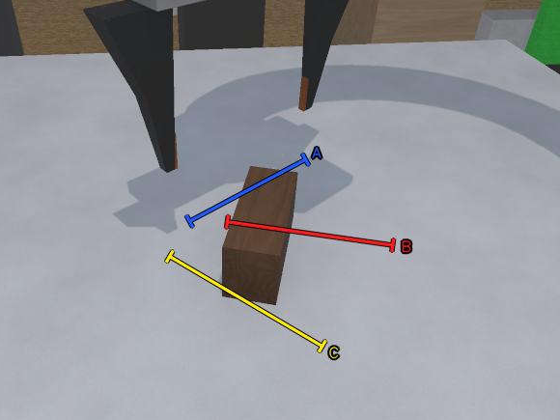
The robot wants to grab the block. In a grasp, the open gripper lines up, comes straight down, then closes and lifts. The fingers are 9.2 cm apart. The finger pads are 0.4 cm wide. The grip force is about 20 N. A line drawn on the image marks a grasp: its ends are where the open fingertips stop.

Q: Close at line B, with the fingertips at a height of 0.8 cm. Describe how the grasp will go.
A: It's held firmly, and lifts cleanly.
